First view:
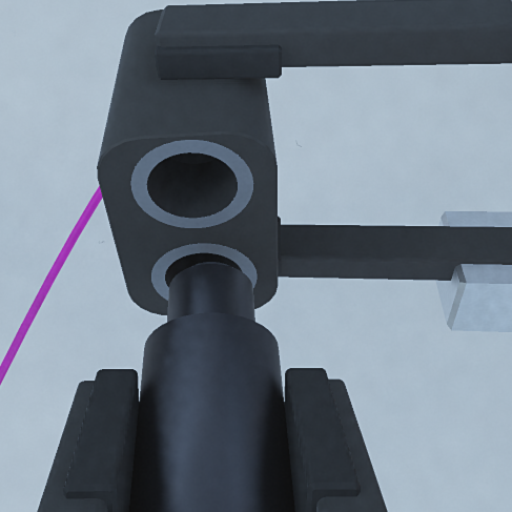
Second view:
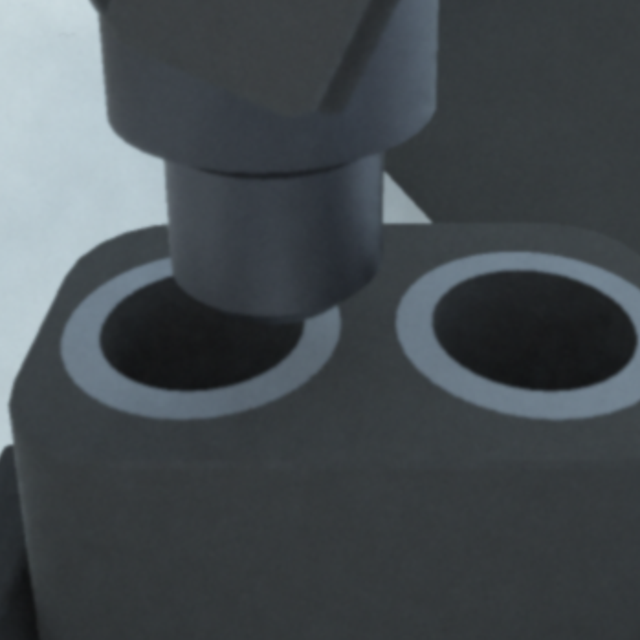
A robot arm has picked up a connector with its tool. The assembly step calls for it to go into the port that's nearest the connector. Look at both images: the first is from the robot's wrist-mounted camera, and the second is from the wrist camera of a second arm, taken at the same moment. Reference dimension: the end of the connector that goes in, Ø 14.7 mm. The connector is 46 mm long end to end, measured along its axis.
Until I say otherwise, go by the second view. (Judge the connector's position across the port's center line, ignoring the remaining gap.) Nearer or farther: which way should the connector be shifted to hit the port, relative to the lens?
Farther
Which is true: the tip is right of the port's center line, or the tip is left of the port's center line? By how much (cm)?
right, 0.55 cm
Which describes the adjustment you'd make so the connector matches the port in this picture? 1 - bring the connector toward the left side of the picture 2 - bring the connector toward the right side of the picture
1
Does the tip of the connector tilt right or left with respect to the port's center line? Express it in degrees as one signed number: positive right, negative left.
0
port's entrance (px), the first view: [204, 278]
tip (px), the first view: [211, 280]
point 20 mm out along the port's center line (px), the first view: [203, 377]
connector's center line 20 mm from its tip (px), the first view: [211, 388]
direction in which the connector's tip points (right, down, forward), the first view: [-0.01, -0.63, 0.77]
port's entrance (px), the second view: [203, 325]
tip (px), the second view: [278, 280]
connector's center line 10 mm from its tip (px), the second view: [274, 152]
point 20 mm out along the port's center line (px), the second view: [188, 73]
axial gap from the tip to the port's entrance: 0.49 cm
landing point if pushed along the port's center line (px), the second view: [280, 339]
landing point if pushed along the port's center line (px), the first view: [210, 258]
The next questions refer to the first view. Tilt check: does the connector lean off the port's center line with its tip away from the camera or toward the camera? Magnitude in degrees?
0°
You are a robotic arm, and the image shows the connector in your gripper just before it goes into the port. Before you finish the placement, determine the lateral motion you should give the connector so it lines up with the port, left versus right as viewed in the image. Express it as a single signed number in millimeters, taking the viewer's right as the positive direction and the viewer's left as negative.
-1.3 mm
